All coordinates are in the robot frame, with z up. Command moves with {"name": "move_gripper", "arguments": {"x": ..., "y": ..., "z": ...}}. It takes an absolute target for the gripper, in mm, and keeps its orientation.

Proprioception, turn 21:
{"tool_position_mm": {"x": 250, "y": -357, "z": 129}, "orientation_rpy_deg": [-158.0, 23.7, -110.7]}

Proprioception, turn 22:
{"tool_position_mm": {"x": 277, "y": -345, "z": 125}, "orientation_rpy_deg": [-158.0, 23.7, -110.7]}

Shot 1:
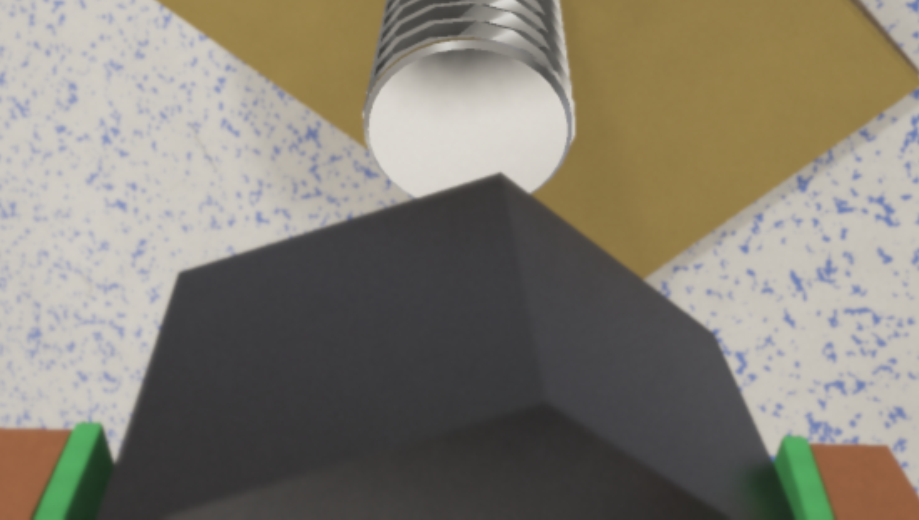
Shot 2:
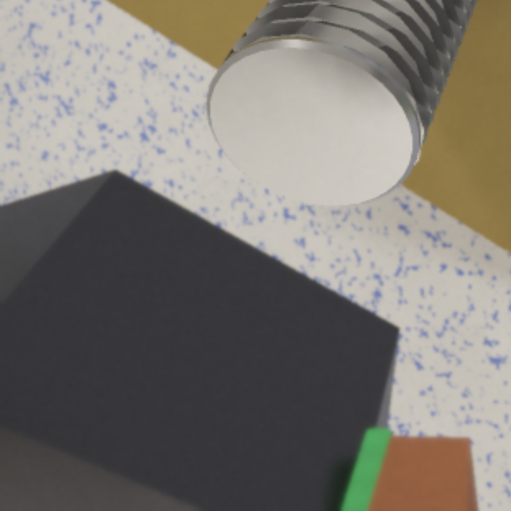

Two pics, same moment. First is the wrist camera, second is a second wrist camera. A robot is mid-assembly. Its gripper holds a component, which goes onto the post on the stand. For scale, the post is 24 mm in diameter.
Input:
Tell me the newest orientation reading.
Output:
[-158.0, 23.7, -110.7]

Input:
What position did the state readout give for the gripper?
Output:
{"x": 277, "y": -345, "z": 125}
